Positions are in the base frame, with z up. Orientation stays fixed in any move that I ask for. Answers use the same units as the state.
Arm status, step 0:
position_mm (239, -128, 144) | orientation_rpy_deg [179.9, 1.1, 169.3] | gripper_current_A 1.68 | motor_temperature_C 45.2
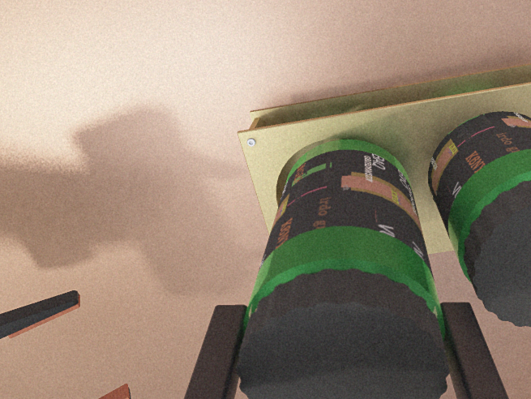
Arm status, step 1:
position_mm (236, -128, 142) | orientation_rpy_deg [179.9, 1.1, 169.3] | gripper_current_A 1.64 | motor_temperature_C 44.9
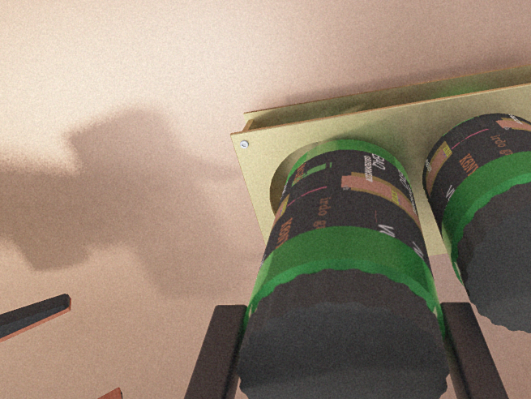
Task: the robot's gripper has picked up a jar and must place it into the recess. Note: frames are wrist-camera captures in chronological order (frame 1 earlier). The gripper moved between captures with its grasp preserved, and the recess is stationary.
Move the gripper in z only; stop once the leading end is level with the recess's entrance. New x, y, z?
(236, -128, 140)
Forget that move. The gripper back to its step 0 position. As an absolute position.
(239, -128, 144)
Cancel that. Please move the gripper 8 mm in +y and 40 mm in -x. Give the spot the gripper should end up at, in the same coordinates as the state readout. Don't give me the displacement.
(196, -120, 142)
